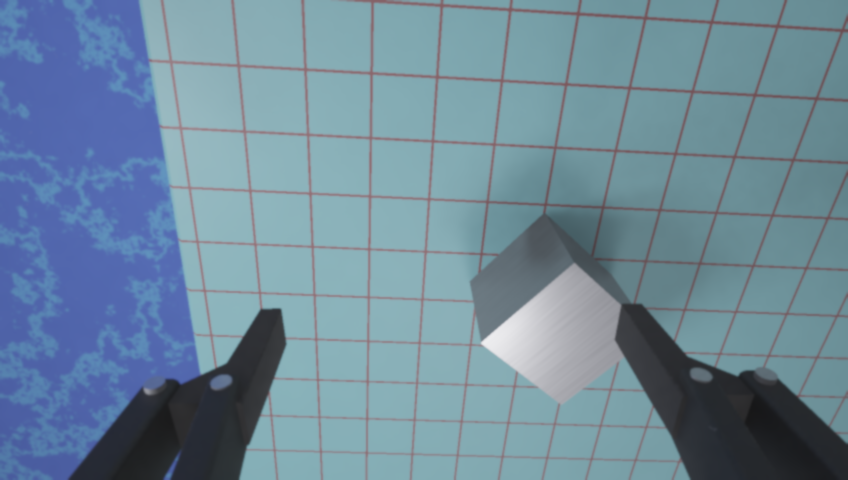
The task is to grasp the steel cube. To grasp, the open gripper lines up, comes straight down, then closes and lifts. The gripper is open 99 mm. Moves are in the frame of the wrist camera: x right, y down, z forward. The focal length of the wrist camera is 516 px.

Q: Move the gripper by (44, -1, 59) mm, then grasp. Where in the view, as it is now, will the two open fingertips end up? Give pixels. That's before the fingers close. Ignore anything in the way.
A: (430, 300) and (670, 297)

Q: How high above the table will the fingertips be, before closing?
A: 15 mm

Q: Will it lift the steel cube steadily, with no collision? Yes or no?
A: Yes

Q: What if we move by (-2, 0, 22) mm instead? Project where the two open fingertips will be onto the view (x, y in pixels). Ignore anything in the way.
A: (295, 316) and (586, 312)
